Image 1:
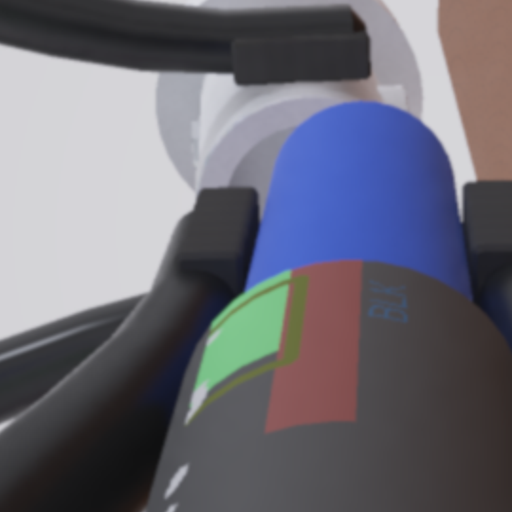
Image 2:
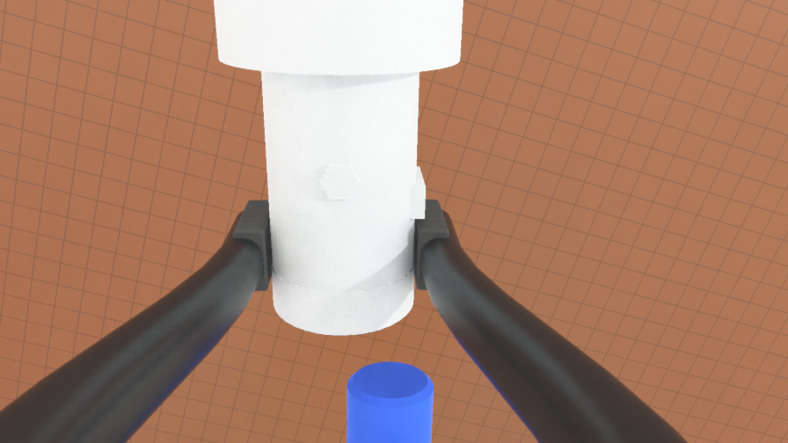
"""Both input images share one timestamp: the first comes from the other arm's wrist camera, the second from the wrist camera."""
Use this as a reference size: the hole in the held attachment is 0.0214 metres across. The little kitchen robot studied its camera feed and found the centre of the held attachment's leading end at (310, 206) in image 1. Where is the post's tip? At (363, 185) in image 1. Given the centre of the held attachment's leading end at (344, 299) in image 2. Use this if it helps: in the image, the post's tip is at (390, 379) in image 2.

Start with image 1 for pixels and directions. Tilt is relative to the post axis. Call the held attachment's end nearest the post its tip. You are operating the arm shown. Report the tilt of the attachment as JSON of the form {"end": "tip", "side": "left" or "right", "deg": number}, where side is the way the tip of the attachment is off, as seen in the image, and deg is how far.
{"end": "tip", "side": "right", "deg": 6}

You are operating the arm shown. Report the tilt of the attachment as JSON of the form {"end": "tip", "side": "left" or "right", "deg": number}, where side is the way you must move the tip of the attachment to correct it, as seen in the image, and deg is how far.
{"end": "tip", "side": "left", "deg": 6}

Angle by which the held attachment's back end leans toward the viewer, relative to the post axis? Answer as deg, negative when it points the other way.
-2

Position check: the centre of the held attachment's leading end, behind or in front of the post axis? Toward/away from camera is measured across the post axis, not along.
behind
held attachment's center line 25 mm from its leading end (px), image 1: (299, 148)
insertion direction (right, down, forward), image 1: [0.03, 0.37, -0.93]
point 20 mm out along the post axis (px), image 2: (392, 297)
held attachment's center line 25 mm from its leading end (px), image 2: (342, 184)
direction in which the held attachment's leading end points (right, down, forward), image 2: [-0.02, 0.93, 0.36]
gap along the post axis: 22.3 mm
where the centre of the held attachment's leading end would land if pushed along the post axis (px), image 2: (343, 395)
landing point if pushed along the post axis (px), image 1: (300, 276)
